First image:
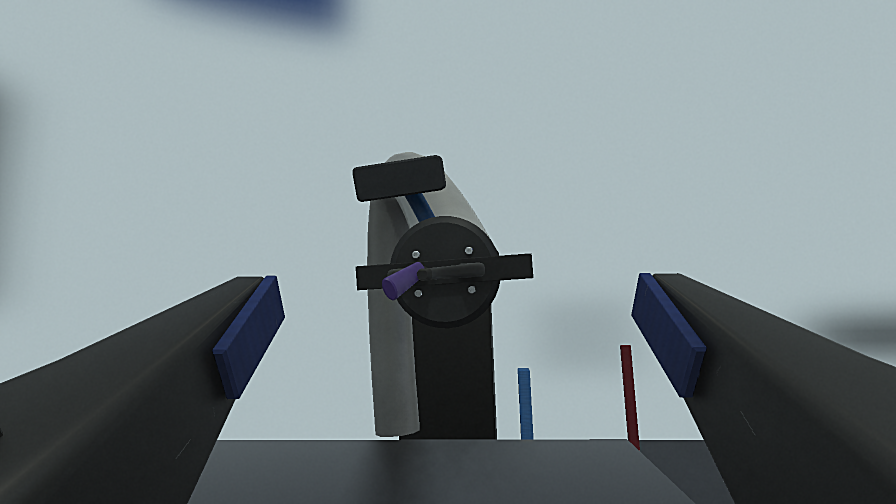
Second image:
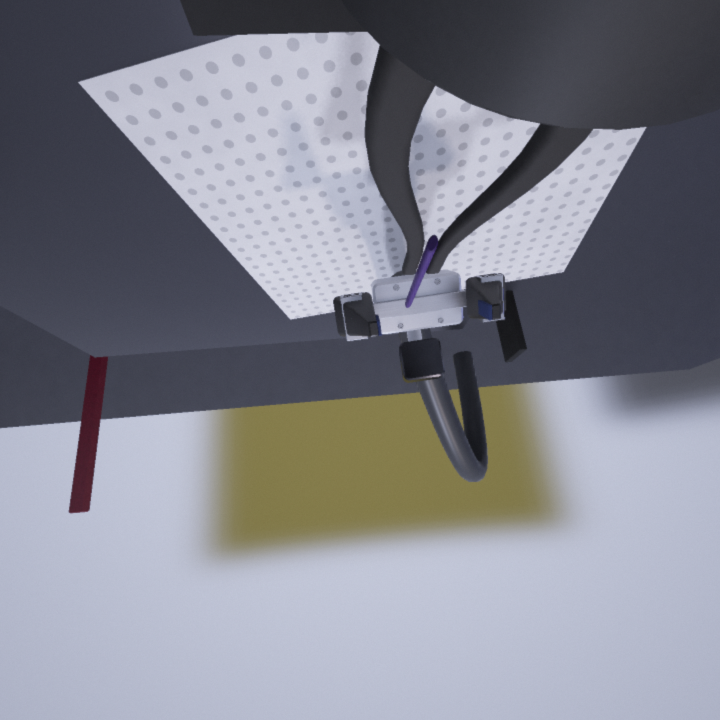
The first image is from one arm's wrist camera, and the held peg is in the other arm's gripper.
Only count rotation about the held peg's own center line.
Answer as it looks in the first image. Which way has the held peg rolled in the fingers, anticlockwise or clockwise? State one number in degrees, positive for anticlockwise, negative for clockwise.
+21
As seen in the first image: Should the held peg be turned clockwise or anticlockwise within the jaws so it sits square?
Clockwise
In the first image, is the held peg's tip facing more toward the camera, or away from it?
Toward
